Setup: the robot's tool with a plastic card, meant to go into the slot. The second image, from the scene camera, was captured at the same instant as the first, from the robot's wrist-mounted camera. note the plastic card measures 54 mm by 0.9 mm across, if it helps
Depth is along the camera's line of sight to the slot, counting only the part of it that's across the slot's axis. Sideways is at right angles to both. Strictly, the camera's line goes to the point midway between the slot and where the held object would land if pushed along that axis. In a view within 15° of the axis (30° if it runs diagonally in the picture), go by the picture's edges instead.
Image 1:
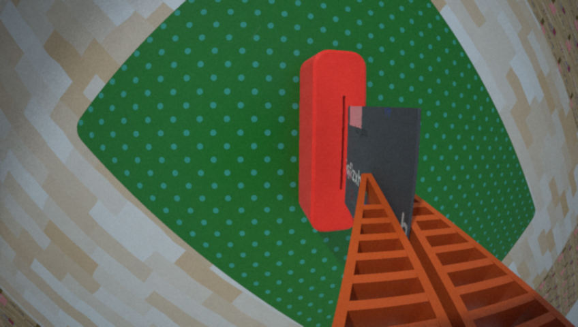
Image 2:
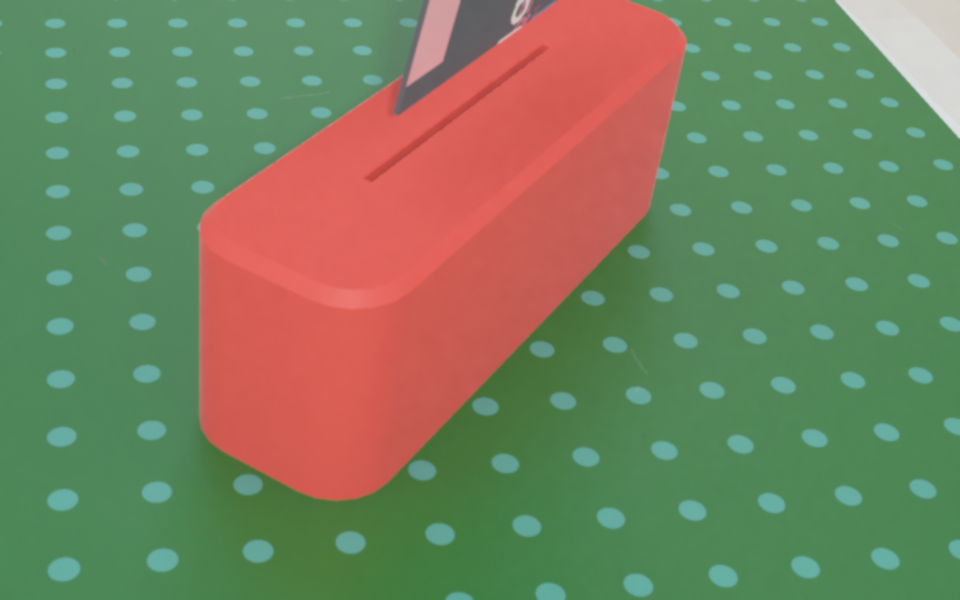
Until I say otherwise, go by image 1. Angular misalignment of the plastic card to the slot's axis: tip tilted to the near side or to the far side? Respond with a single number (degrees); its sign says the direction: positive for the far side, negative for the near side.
9
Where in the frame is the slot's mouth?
(343, 143)
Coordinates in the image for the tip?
(347, 155)
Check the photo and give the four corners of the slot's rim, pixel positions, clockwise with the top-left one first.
(343, 97), (345, 97), (342, 188), (340, 188)
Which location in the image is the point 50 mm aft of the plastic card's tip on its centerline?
(373, 178)
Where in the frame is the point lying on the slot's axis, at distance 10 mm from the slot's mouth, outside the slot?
(349, 146)
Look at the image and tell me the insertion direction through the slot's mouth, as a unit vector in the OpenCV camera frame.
[-0.18, -0.18, 0.97]
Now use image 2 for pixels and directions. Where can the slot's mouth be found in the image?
(464, 105)
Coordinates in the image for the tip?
(490, 47)
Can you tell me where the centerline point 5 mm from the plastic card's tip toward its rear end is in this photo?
(498, 20)
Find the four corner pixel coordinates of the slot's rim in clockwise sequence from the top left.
(366, 174), (540, 44), (548, 47), (374, 178)
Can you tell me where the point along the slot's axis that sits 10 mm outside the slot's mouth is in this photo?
(471, 48)
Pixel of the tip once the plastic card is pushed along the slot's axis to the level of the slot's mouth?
(483, 93)
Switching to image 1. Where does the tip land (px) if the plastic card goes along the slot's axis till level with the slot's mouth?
(342, 153)
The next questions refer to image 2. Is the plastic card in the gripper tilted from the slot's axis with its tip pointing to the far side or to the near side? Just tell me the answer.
Far side
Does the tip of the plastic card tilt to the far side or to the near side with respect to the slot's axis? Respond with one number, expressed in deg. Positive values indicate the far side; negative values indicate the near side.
5
